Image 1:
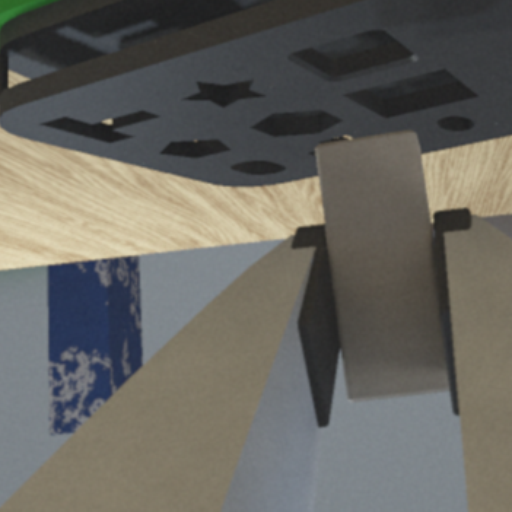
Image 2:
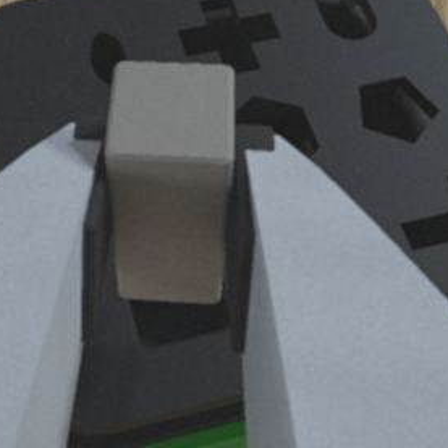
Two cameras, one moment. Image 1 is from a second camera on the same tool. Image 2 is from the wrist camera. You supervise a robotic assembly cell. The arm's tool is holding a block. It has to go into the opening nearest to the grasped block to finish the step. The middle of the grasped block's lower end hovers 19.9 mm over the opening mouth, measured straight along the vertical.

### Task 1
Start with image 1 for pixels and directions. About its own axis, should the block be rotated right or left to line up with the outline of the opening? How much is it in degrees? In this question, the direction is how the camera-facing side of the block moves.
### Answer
Left, 18°

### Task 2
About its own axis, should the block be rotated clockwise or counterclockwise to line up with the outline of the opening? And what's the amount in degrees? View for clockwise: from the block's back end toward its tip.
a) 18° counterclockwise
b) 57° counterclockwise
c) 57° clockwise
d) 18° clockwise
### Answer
a

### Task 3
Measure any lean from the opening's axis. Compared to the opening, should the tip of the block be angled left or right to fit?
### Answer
Right.

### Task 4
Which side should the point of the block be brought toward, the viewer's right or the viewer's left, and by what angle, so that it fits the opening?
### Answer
The viewer's right, 2°

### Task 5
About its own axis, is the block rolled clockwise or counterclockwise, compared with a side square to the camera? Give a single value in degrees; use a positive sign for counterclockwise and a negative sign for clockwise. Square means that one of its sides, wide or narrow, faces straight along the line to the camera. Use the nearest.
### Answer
5

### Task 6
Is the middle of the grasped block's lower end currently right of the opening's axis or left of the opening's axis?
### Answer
Right

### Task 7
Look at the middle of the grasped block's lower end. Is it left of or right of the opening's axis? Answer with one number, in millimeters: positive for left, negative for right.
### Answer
-1.2

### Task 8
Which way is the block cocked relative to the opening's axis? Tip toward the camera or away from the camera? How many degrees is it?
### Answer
Toward, 4°

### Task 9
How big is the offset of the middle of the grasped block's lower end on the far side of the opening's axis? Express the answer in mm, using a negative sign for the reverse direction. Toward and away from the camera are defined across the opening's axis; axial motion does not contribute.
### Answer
-0.8

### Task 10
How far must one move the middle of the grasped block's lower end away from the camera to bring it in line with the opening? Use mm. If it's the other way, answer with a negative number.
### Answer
0.8
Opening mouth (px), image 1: (354, 57)
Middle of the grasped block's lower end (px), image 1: (369, 145)
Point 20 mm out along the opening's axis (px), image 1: (364, 147)
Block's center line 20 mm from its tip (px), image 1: (382, 241)
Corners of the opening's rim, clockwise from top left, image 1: (287, 55), (378, 29), (417, 59), (333, 81)
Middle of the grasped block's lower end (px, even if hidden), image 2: (171, 256)
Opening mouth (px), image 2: (175, 291)
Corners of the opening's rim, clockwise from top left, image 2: (118, 259), (206, 239), (234, 325), (141, 348)
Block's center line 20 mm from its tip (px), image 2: (171, 204)
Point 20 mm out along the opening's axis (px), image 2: (177, 253)
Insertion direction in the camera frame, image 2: [0.03, 0.60, 0.80]
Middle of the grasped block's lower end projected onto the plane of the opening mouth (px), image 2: (169, 294)
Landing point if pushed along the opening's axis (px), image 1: (359, 55)

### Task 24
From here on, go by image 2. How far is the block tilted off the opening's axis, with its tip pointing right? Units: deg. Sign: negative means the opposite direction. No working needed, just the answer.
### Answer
1
